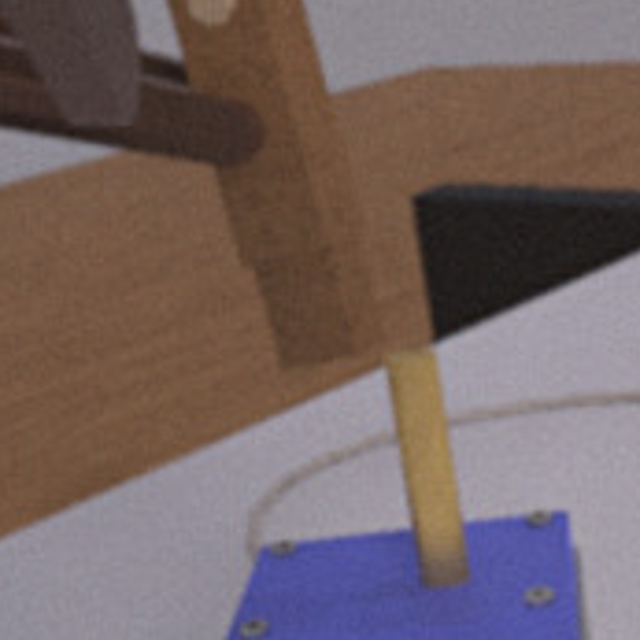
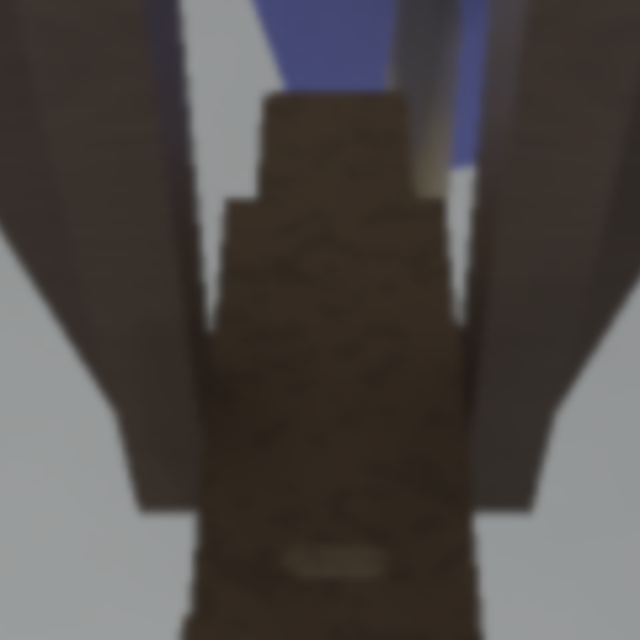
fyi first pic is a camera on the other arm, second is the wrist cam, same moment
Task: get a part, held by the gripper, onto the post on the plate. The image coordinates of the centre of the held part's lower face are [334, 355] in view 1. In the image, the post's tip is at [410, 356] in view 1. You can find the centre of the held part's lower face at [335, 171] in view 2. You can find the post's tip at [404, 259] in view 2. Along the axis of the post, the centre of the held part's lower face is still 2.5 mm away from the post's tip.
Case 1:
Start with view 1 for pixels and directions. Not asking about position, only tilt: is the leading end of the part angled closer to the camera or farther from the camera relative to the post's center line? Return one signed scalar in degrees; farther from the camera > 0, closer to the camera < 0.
-8.2

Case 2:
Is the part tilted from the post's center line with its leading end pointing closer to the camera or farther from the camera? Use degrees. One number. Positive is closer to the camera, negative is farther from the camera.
8.2

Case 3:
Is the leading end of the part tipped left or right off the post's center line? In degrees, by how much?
5.9° right

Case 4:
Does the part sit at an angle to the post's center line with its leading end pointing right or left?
Right

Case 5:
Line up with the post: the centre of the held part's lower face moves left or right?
Right

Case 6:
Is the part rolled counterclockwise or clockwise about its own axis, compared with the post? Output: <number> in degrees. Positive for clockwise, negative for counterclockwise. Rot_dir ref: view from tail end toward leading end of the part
15.8

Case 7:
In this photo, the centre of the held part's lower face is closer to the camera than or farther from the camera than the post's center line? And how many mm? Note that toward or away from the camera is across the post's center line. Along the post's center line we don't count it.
0.7 mm closer
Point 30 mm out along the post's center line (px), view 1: [383, 186]
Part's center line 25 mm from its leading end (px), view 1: [295, 214]
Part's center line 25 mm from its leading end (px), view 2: [335, 334]
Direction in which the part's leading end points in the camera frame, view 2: [0.00, -0.69, 0.72]
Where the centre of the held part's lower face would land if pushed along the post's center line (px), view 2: [337, 153]
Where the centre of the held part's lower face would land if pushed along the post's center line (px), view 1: [337, 369]

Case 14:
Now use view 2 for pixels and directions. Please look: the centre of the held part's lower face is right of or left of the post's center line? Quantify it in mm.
6.8 mm left

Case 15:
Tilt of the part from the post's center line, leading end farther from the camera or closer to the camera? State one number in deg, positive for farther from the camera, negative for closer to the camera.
9.1
